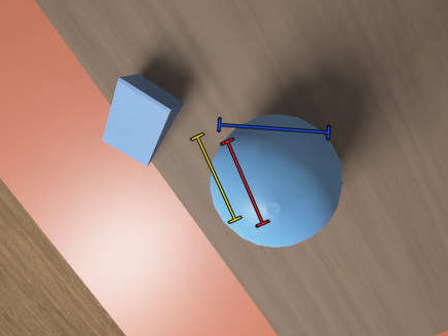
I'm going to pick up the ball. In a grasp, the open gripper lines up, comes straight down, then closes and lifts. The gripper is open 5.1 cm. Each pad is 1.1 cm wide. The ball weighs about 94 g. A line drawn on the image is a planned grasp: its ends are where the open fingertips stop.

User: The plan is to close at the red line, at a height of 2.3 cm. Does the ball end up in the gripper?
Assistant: No.
